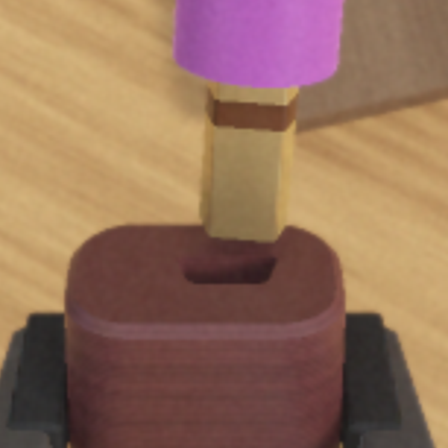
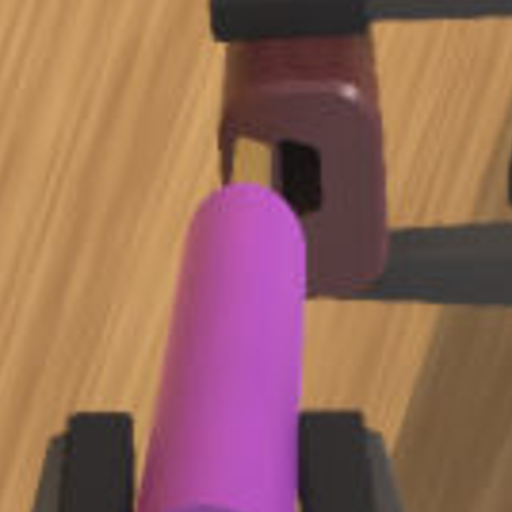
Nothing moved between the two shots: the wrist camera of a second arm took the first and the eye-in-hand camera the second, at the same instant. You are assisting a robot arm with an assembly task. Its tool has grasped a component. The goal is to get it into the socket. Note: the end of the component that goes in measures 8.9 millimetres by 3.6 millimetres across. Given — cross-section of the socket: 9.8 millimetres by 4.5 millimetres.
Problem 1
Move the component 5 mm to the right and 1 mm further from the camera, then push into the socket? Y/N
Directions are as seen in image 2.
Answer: No. Tilt the component's rear end 3° further from the camera, pivoting on its tip. Roll it 4° anticlockwise, as seen from its rear end. Then make that move, and guide it straight in.
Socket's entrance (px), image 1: [227, 269]
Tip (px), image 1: [242, 230]
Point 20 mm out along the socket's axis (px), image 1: [228, 83]
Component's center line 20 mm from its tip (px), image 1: [255, 46]
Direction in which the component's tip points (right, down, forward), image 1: [-0.06, 0.95, 0.32]
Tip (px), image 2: [253, 173]
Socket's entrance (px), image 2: [300, 179]
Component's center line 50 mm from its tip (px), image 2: [224, 438]
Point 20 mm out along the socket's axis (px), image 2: [301, 278]
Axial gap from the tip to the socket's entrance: 1 mm
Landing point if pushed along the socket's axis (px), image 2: [253, 168]
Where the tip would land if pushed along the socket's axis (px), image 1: [242, 239]
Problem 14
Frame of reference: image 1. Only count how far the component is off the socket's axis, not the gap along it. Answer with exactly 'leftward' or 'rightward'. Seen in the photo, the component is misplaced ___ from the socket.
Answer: rightward
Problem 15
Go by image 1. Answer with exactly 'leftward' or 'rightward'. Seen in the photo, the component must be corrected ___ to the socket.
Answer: leftward
